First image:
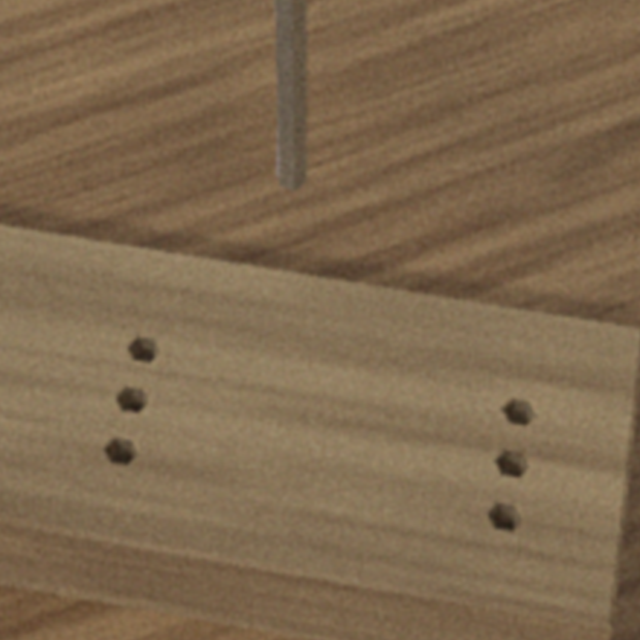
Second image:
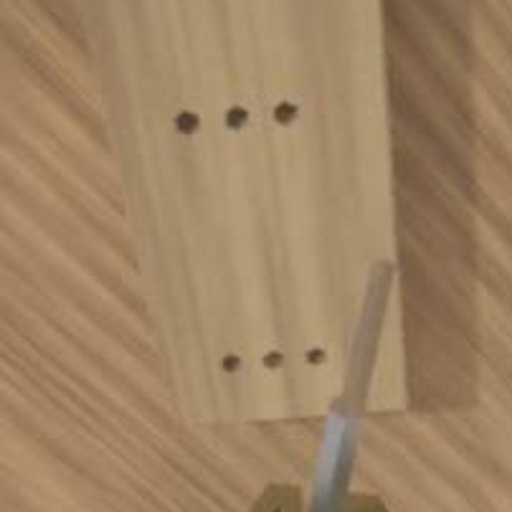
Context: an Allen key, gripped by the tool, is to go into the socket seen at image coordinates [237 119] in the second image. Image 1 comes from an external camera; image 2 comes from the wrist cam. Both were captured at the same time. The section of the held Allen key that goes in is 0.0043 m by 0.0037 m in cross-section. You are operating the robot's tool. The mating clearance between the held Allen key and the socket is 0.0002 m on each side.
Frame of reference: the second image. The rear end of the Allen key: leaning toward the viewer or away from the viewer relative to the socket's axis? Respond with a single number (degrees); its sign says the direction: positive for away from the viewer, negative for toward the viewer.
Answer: -3
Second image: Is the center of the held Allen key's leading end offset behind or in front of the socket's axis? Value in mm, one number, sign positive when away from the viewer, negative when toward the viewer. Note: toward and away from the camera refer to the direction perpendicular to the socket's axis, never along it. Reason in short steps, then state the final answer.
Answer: The second image: tip at x=383, y=268, socket at x=237, y=119
The first image: tip at x=292, y=178, socket at x=133, y=398
Let g be the gap along the axis, d the offset away from the second image's camera, and s the offset to the right in the second image
s ≈ 25.2 mm
In the second image it looks 20.6 mm out along the axis: 0.43 g + 0.89 d - 0.13 s = 20.6
In the first image it looks 31.2 mm out along the axis: 0.54 g - 0.21 d + 0.82 s = 31.2
Solving: g = 25.2 mm, d = 14.6 mm
Answer: 14.6
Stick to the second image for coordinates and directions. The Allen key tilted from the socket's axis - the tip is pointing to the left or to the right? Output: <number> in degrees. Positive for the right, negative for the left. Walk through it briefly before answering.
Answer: Tip at x=383, y=268
50 mm back along its center line: x=339, y=458
If it were straight, that would be at x=402, y=475
The difference has a component of 62.7 px to the left
At about 7.63 px/mm, that's 62.7 / 7.63 = 8.2 mm
Its rear end leans asin(8.2 / 50) = 9° that way, so its tip points to the right
Answer: 9
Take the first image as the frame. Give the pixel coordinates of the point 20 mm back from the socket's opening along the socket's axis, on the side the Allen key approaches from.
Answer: x=137, y=319
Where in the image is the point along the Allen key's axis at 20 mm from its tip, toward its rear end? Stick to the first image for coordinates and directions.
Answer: x=291, y=104
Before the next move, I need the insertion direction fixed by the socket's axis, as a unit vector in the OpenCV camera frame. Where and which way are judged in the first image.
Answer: [0.02, 0.51, 0.86]
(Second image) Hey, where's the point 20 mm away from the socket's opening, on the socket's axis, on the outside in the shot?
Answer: x=230, y=174
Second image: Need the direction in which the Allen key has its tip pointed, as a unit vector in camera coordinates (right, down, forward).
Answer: [0.17, -0.57, 0.80]
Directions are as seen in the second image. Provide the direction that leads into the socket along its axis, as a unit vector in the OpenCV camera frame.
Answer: [0.01, -0.62, 0.79]
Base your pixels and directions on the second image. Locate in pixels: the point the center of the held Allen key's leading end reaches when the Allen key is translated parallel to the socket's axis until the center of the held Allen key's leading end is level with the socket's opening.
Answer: x=377, y=193
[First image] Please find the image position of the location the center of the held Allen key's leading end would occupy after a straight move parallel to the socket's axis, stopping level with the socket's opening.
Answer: x=278, y=284
